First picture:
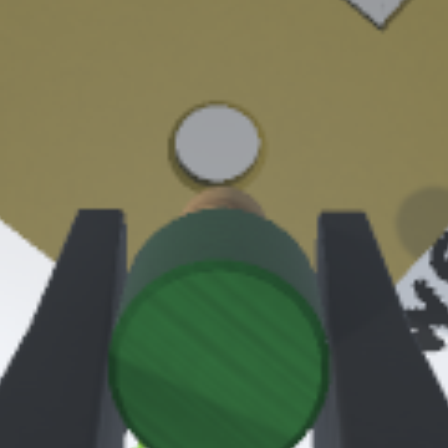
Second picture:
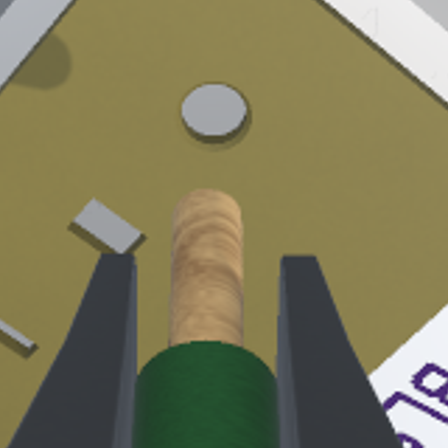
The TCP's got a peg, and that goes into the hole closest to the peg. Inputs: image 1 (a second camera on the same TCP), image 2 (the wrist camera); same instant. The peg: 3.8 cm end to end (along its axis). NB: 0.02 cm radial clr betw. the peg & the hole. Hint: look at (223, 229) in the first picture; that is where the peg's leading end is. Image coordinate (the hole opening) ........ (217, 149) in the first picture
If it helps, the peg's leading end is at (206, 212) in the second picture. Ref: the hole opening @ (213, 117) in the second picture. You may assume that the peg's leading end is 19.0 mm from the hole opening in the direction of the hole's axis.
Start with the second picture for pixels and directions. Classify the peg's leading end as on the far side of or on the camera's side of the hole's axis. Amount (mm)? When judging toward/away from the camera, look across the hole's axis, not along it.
0.0 mm
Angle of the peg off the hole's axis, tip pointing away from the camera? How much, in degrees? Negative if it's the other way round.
-8
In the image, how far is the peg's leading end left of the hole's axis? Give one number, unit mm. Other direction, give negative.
0.6
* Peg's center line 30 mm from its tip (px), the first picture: (220, 332)
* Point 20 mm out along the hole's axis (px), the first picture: (214, 233)
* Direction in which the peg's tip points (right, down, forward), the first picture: [0.05, -0.25, 0.97]
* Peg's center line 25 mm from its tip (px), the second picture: (205, 409)
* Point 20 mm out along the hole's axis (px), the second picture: (213, 217)
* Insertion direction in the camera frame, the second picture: [0.04, -0.57, 0.82]
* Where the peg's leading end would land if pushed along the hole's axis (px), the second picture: (207, 116)
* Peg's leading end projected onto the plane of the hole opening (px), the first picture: (224, 149)
